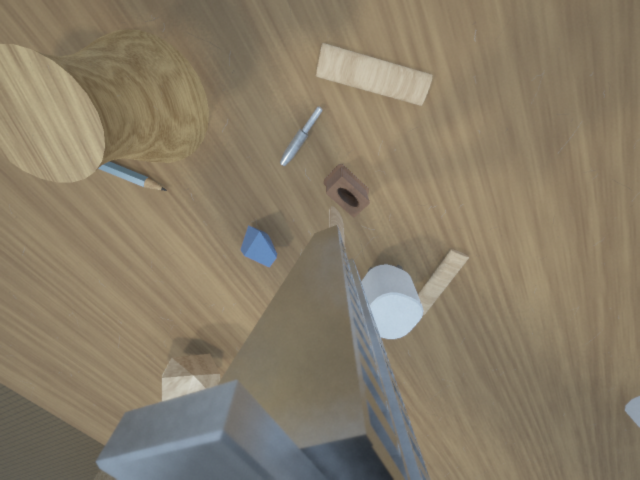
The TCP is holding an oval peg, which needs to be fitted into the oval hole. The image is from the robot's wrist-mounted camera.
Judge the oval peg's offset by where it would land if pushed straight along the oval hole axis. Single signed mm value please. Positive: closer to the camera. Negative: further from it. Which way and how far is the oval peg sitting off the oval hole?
-7.2

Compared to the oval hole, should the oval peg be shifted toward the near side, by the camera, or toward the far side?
Toward the near side, 7.2 mm.

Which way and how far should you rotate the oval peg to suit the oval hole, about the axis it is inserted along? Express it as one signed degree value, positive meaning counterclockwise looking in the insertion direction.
+24.0°

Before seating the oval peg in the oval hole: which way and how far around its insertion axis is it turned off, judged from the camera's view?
clockwise 24.0°

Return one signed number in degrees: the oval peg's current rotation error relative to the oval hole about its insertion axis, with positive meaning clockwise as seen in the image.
24.0

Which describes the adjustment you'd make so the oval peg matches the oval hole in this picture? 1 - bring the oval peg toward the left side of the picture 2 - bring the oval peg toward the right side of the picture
2

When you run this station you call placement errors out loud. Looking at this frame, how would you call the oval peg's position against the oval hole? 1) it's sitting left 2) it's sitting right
1

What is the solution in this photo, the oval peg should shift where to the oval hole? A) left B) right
B
